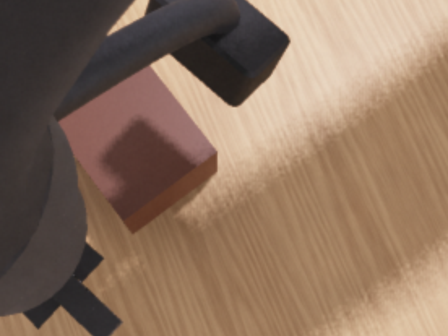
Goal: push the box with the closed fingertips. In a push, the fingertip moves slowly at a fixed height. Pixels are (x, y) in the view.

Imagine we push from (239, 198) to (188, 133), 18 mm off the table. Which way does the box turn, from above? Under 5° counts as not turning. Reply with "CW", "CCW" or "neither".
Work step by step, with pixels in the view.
In the view, it goes mostly up.
The center of mass is at (135, 145).
The push's line passes right of the center of mass.
Pushing up, right of the center of mass, turns it counterclockwise.
Answer: CCW
